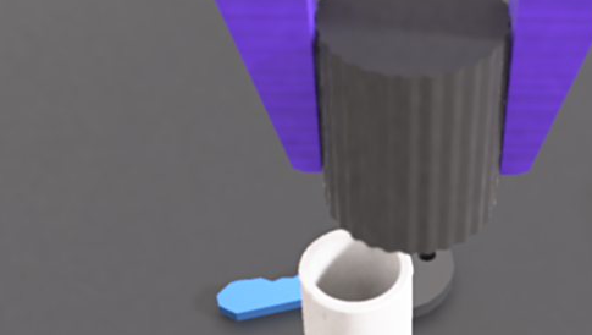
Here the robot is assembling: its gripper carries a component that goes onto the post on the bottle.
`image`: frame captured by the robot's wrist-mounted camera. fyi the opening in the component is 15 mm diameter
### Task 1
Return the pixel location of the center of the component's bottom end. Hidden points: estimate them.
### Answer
(410, 191)

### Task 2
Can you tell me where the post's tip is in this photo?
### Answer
(355, 267)

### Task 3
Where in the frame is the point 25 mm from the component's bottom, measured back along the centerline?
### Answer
(412, 23)

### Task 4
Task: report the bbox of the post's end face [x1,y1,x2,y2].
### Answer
[299, 226, 411, 310]

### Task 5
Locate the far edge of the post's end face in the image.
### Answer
(355, 226)

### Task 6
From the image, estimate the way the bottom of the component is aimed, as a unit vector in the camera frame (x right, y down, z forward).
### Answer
[0.00, 0.72, 0.69]

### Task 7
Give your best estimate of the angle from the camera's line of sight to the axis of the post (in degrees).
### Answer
42°

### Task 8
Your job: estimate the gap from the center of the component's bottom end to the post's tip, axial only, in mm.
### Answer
9.3 mm

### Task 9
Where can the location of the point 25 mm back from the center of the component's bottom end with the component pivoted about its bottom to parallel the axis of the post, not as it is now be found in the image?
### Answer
(412, 23)

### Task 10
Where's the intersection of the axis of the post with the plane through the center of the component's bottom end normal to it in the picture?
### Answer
(353, 214)

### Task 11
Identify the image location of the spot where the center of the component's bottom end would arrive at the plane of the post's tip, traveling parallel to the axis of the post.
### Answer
(409, 243)

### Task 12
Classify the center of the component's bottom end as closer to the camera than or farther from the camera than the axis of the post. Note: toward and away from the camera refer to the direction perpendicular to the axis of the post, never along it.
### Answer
Farther

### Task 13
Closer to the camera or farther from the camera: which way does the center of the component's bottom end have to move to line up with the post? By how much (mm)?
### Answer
Closer, 3.8 mm

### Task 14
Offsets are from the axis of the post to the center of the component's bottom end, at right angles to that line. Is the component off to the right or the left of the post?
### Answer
It's off to the right.

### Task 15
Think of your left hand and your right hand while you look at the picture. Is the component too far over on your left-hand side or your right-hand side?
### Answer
It's too far over on the right-hand side.

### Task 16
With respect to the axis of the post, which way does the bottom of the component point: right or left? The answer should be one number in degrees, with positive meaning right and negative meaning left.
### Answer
0

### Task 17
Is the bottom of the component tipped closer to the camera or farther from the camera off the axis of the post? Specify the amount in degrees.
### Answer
0°

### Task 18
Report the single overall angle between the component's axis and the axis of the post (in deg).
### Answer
0°
